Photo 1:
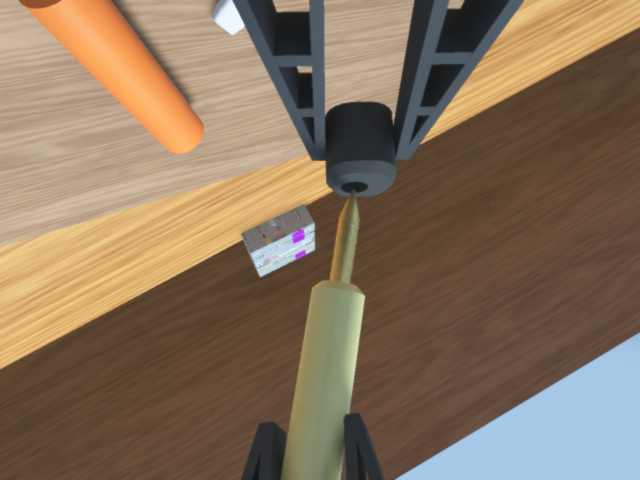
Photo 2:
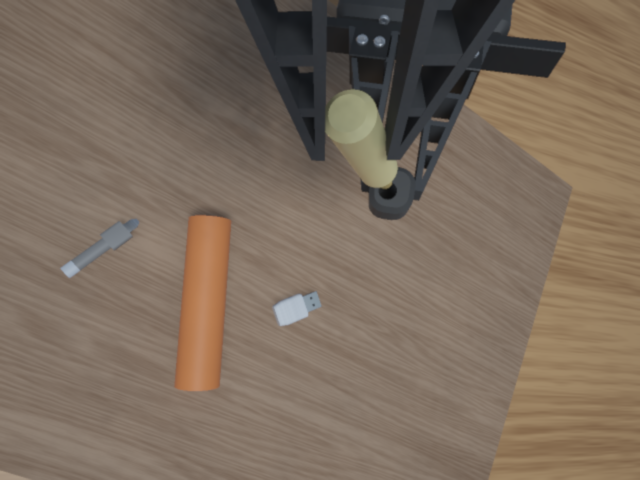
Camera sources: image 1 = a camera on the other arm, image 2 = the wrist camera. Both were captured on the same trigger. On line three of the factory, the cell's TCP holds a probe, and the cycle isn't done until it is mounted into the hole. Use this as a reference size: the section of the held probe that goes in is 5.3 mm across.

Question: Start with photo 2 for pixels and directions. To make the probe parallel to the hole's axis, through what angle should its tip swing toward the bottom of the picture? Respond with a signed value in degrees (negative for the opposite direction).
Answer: 0.3

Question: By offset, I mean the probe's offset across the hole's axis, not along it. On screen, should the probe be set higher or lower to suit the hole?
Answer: lower

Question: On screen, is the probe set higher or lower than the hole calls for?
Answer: higher

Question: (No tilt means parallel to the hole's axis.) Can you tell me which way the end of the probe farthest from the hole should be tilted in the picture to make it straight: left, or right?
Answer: Right
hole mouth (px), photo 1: [354, 187]
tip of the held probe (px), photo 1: [353, 190]
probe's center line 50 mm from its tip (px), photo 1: [324, 387]
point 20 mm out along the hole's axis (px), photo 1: [357, 260]
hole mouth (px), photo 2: [387, 190]
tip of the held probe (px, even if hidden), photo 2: [387, 186]
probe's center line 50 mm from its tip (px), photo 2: [366, 147]
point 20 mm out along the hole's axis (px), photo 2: [390, 178]
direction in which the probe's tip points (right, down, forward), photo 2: [0.28, 0.10, 0.96]
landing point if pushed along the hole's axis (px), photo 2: [387, 187]
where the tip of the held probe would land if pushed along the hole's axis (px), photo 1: [353, 185]
